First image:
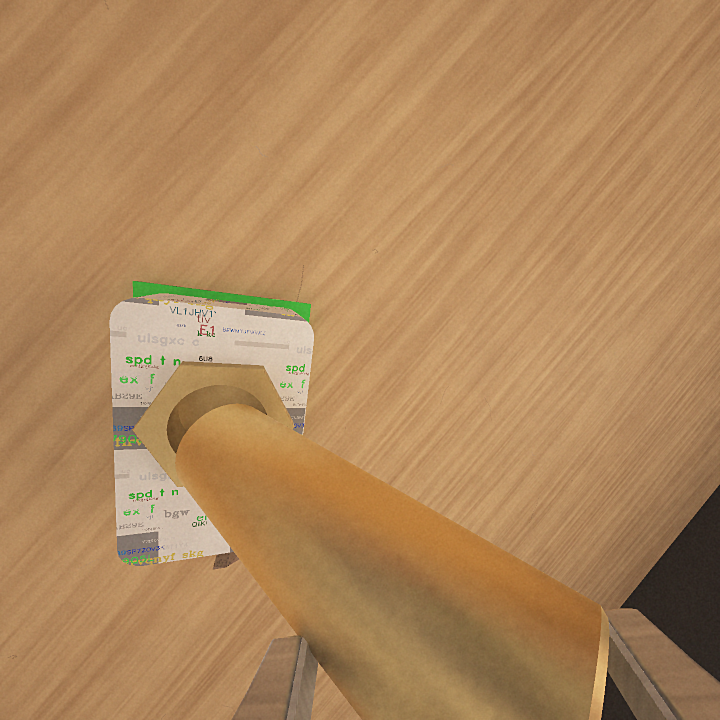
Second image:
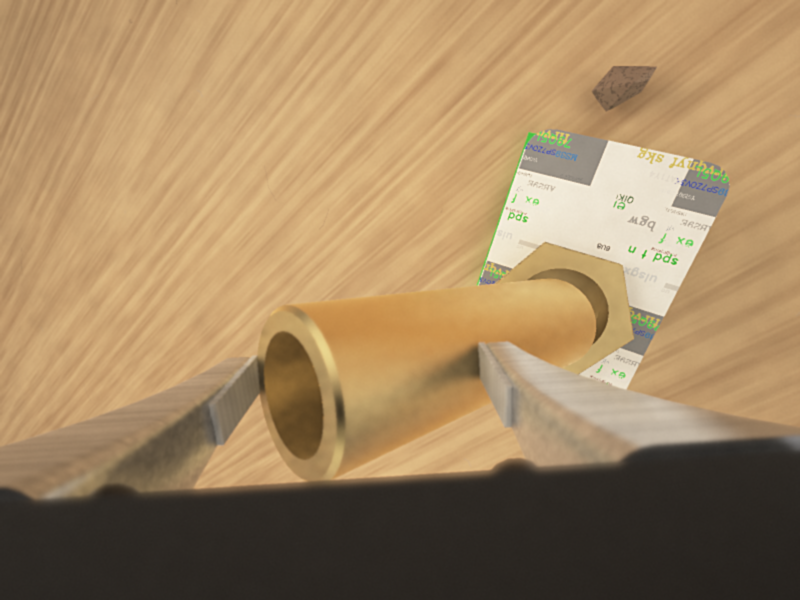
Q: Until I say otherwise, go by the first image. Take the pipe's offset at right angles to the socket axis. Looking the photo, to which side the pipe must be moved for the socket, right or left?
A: Left
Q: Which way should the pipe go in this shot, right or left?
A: It should go left.
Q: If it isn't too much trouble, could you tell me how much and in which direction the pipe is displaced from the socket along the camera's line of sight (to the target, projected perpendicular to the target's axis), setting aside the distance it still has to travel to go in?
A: 1.4 mm toward the camera
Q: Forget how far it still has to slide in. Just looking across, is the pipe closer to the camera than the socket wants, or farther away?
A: closer
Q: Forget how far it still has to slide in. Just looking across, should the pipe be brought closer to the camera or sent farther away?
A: farther away
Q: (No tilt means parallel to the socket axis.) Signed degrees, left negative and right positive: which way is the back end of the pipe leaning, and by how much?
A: +27°
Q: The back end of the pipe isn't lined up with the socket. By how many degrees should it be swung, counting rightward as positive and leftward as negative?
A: -27°
